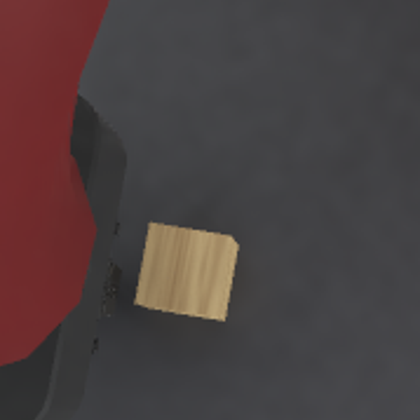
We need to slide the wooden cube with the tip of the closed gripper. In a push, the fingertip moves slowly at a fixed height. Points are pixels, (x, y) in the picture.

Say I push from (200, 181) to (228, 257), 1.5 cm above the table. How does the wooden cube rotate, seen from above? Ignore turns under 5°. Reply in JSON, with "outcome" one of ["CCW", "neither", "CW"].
{"outcome": "CW"}
